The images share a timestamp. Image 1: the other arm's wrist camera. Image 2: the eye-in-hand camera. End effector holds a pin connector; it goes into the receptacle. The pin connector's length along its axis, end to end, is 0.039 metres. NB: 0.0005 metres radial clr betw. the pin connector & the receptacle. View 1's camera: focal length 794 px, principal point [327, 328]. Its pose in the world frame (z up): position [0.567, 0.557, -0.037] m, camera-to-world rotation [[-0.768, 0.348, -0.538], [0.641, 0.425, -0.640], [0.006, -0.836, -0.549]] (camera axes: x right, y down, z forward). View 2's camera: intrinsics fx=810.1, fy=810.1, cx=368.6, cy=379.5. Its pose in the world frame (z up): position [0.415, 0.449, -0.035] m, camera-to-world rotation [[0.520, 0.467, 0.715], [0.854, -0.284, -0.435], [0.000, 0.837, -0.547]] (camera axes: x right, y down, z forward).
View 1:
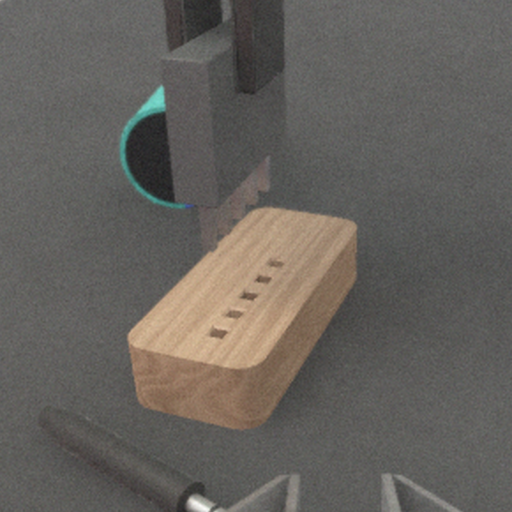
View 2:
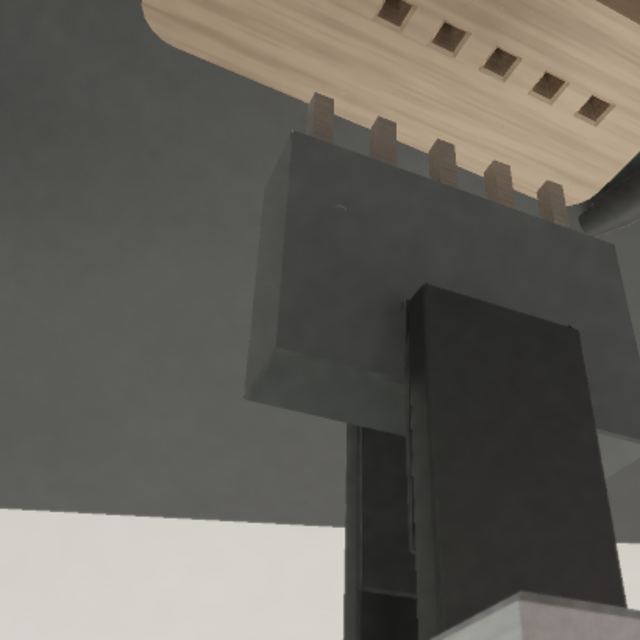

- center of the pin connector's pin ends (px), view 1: [238, 216]
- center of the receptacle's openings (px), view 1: [249, 294]
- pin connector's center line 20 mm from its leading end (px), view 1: [233, 129]
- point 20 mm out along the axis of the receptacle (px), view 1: [244, 212]
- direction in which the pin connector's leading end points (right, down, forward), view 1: [-0.01, 0.84, 0.55]
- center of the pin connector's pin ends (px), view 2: [441, 148]
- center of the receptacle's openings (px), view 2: [500, 64]
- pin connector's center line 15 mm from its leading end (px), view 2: [447, 238]
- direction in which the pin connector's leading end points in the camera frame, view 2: [0.00, -0.84, 0.55]
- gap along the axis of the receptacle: 15.2 mm
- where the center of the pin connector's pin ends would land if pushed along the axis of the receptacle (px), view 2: [435, 71]
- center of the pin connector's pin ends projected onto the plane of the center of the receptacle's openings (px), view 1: [242, 276]

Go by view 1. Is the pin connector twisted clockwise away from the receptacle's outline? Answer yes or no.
No

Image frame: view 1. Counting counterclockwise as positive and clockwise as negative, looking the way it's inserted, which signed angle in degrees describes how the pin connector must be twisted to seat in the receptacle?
-3°

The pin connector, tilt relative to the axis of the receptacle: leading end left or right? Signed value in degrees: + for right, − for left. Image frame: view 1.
0

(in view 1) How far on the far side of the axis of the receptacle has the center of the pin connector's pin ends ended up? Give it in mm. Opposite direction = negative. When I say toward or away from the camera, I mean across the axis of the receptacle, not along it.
8.4

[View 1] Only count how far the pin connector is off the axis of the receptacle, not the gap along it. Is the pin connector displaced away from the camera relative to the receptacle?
Yes
